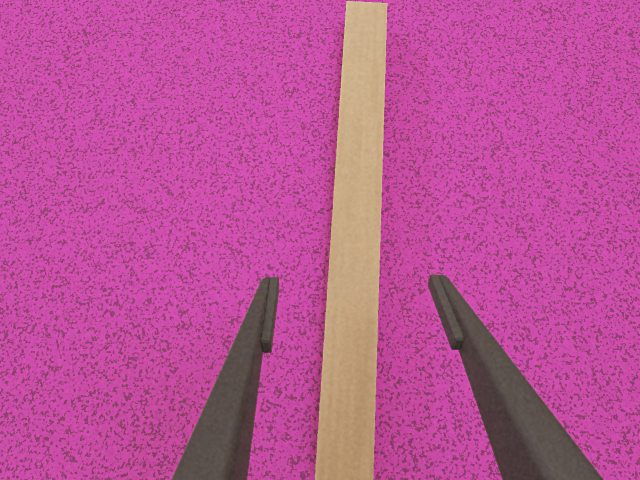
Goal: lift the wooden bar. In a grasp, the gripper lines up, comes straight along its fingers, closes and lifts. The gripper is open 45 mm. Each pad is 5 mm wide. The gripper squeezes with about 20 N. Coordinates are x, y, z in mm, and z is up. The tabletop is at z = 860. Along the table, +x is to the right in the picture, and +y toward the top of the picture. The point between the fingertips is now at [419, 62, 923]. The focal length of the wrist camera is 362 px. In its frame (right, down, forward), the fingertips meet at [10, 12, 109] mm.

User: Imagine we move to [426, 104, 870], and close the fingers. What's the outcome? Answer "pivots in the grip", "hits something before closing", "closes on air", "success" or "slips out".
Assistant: success

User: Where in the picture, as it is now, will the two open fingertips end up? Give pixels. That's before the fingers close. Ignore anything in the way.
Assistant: [308, 210] and [403, 209]

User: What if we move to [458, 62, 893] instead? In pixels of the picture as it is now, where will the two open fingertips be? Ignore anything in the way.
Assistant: [391, 293] and [508, 291]

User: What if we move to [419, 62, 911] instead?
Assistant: [283, 286] and [418, 284]

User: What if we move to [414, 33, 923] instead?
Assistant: [257, 385] and [417, 383]
